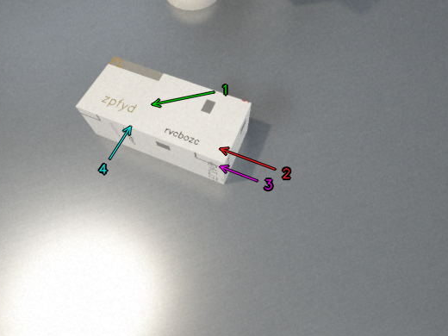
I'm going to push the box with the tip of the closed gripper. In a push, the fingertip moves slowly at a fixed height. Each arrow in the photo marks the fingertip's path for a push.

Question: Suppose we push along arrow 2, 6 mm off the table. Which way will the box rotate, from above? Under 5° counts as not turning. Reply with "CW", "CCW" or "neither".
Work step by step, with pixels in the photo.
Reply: The push goes from (275, 169) to (220, 148).
In the photo, it goes mostly left.
The center of mass is at (168, 119). Projected to the push's height, it's at (170, 129).
The push's line passes through the center of mass.
Pushing left, through the center of mass, slides it with almost no turn.
Answer: neither
